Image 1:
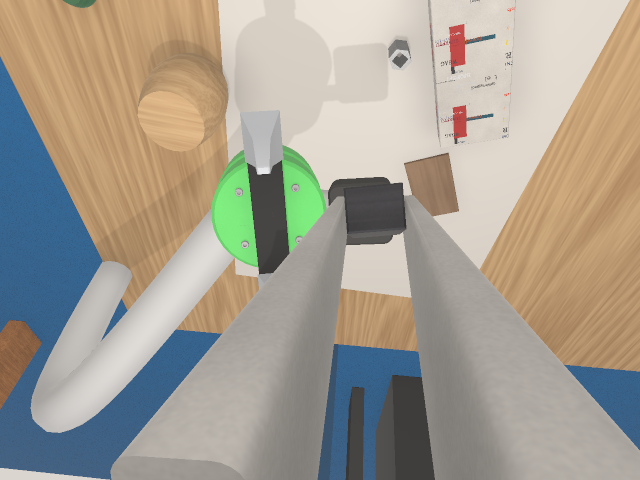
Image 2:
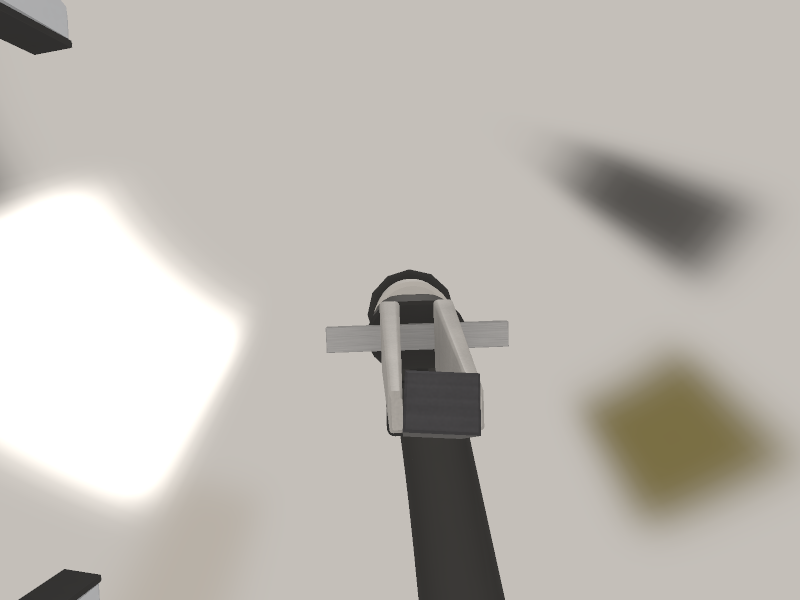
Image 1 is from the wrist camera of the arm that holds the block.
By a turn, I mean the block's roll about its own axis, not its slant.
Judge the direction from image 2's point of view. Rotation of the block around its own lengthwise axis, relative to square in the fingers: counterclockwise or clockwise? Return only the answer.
clockwise

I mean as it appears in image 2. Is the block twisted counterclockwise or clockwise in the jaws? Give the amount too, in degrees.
clockwise, 4°

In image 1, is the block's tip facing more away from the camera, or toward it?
away

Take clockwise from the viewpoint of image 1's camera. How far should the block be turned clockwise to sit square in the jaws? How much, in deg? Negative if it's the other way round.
4
